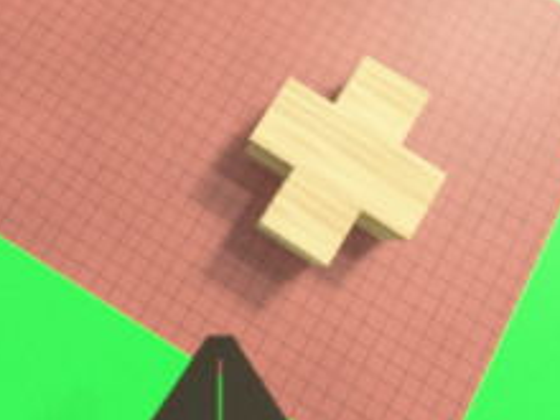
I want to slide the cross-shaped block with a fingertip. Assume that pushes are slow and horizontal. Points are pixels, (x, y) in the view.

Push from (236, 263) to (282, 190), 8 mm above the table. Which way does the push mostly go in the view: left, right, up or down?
up

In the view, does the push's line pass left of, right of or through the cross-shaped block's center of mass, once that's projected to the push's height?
Left of it

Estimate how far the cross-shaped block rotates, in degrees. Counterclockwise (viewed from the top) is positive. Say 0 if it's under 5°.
-13
